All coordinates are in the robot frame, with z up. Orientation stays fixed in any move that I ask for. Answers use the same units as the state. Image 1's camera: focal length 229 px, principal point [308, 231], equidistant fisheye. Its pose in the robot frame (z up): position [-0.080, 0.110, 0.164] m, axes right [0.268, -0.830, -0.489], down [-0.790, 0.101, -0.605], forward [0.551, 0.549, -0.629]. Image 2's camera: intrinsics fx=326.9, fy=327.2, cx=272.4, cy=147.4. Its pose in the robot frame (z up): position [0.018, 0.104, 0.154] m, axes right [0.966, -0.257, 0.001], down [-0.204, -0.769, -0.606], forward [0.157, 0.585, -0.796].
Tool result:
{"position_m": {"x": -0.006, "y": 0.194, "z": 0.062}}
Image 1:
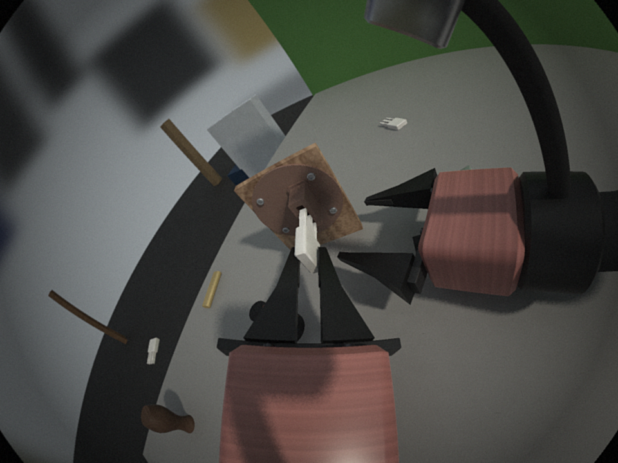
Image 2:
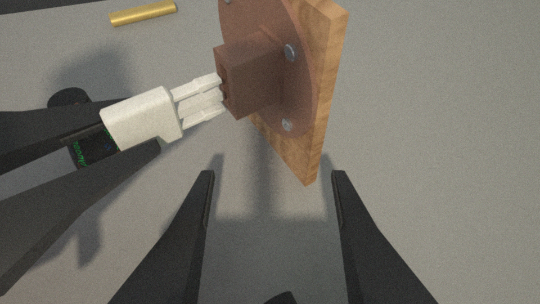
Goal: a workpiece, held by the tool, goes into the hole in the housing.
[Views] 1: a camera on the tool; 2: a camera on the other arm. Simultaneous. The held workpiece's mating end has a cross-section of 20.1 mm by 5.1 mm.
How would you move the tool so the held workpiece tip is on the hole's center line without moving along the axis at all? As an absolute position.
{"x": -0.007, "y": 0.196, "z": 0.062}
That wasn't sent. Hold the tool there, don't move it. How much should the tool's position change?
{"x": 0.000, "y": 0.000, "z": 0.000}
